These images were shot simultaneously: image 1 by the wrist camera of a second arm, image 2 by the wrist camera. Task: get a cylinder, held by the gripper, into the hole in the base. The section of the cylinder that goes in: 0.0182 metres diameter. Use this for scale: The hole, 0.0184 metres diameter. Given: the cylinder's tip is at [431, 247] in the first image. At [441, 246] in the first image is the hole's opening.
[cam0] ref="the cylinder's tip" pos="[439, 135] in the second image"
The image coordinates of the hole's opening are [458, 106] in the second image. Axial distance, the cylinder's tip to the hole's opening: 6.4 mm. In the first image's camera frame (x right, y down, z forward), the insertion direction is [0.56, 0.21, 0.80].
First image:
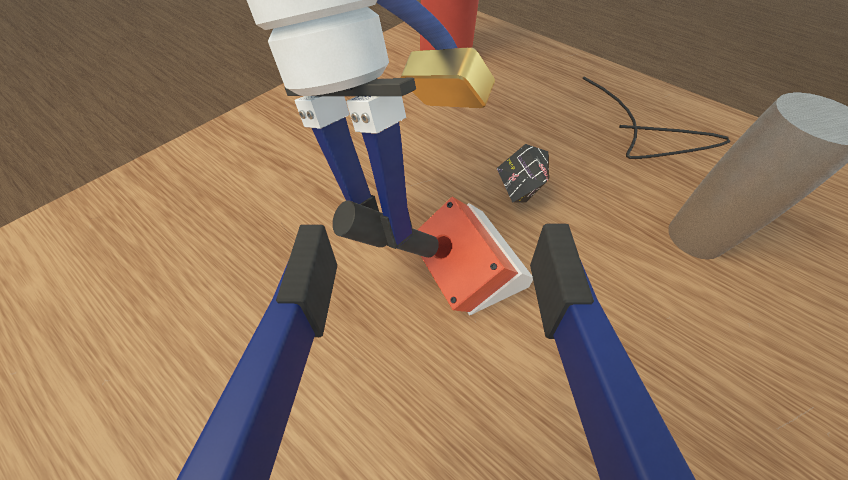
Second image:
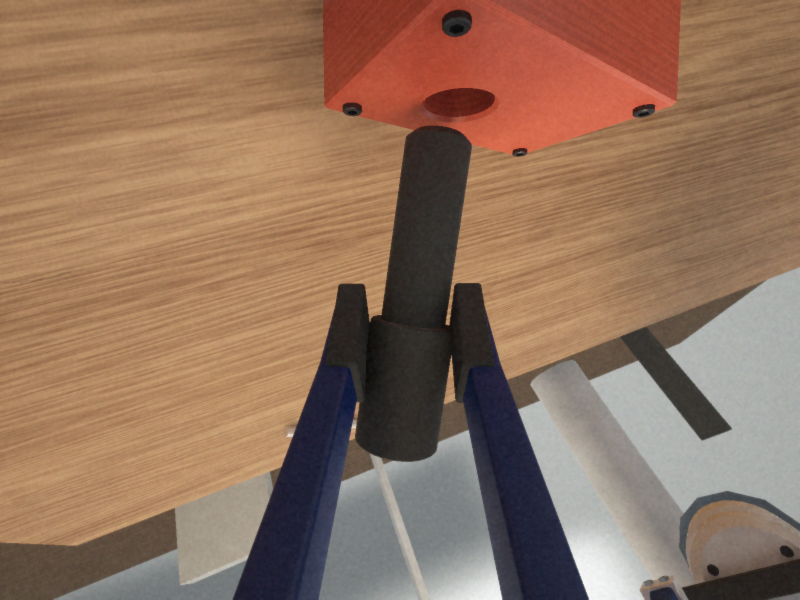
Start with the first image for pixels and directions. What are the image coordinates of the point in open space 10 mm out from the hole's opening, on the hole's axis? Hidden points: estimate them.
[434, 244]
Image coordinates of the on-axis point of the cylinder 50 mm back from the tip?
[385, 231]
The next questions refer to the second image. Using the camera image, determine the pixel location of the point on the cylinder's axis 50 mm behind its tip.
[413, 317]
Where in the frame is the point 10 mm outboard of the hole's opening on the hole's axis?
[458, 145]
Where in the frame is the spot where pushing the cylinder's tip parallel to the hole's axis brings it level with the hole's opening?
[439, 111]
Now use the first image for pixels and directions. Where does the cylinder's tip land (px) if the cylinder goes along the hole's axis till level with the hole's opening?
[435, 248]
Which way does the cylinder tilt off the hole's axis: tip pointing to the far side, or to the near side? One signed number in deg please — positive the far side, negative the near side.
-8
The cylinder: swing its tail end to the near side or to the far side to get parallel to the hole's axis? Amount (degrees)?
near side, 8 degrees
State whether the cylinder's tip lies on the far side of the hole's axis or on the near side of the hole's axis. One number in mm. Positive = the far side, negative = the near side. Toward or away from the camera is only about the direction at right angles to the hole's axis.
5
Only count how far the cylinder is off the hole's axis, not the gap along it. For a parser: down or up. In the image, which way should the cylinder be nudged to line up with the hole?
up
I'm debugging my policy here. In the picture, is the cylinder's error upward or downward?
Downward
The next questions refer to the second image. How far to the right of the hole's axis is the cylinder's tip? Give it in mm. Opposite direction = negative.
-5
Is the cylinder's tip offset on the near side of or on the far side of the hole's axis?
far side
